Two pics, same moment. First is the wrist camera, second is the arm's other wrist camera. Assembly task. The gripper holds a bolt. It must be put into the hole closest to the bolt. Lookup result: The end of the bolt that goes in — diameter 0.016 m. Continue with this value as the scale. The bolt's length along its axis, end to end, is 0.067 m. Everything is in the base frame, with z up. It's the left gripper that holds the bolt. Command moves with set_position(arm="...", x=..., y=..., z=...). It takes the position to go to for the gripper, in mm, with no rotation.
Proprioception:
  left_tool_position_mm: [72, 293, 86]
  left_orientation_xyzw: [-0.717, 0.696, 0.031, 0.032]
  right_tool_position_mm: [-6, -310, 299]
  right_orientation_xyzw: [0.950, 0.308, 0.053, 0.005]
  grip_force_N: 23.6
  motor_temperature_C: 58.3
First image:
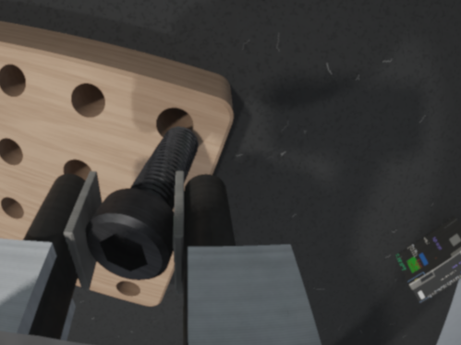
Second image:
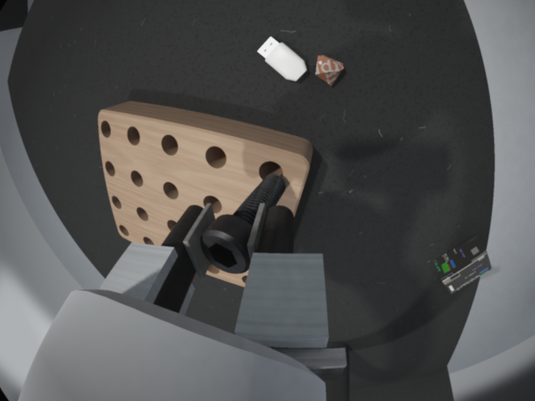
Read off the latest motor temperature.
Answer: 58.3 C
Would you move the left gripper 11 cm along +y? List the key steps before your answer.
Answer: Now at [72, 293, 86]
Move by [0, 110, 0]
x: 72 + 0 = 72
y: 293 + 110 = 403
z: 86 + 0 = 86
=> set_position(arm="left", x=72, y=403, z=86)
